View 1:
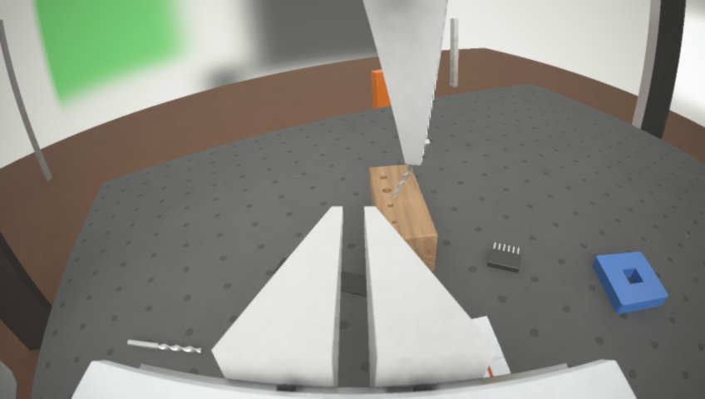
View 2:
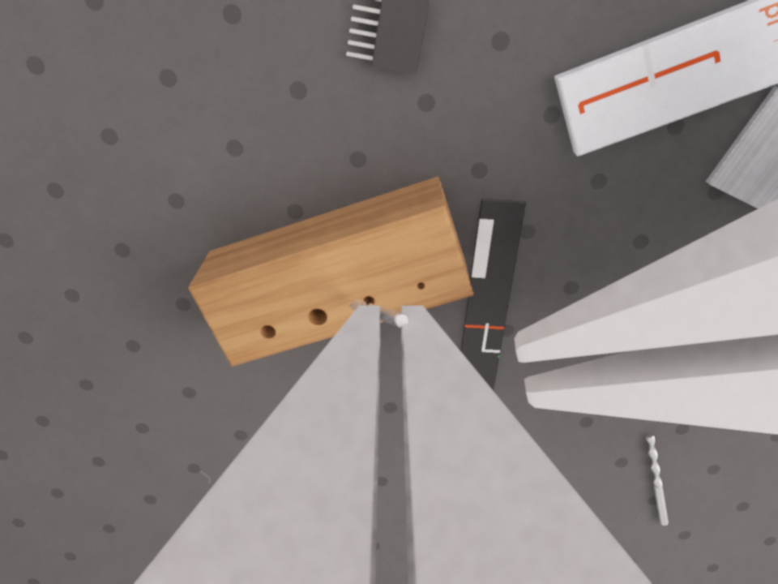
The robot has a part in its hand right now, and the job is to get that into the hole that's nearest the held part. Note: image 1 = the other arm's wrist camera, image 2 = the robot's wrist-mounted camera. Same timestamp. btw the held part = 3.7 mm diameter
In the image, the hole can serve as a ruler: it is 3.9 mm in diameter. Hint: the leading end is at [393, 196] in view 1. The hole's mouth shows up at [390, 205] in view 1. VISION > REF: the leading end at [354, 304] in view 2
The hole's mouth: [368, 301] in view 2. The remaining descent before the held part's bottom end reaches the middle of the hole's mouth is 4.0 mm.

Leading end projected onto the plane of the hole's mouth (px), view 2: [354, 298]
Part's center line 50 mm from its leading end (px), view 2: [395, 318]
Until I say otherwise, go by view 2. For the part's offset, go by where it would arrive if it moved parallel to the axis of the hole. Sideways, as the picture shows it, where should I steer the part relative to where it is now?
Further right
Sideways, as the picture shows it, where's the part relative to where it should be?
Too far left
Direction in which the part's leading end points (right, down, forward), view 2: [-0.27, -0.05, 0.96]
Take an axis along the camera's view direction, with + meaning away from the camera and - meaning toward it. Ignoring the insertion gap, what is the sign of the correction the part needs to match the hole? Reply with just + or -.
+
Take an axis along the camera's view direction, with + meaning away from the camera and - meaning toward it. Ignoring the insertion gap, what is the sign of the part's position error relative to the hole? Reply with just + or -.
-
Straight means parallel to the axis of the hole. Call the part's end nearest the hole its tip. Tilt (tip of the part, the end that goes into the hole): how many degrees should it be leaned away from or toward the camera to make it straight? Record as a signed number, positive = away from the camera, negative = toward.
-26°
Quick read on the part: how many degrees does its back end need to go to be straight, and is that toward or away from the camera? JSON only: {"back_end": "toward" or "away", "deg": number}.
{"back_end": "away", "deg": 26}
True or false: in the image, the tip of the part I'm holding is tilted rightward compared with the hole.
False
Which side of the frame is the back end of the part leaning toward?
Right
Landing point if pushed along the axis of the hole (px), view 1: [393, 201]
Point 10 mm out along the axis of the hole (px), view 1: [389, 192]
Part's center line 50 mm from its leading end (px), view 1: [423, 147]
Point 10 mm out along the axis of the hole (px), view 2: [367, 316]
